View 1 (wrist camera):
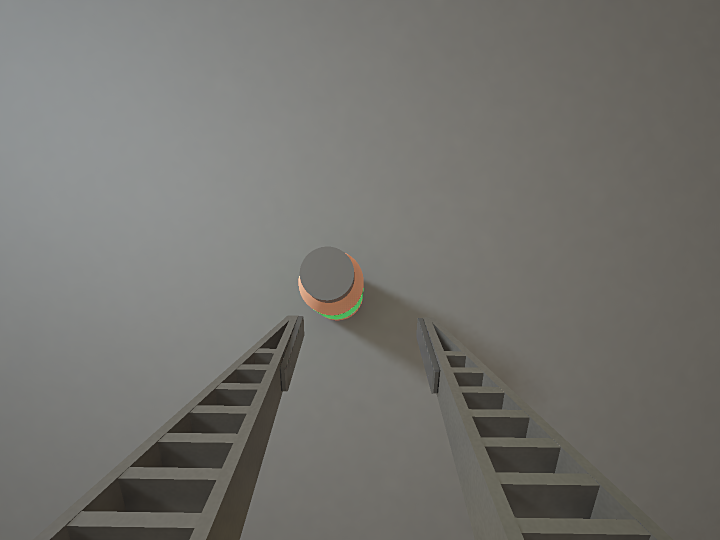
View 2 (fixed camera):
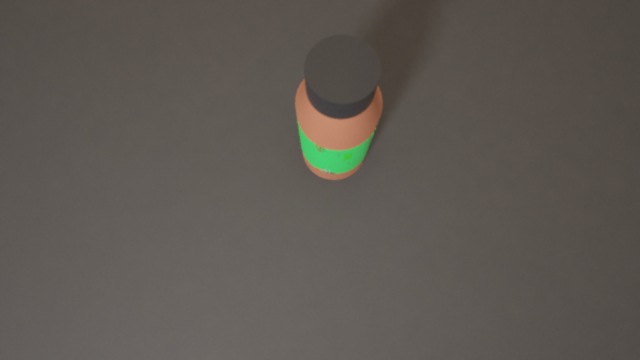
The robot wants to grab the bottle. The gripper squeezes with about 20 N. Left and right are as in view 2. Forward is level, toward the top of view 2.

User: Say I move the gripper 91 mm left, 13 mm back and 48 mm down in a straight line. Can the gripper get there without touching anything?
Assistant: Yes
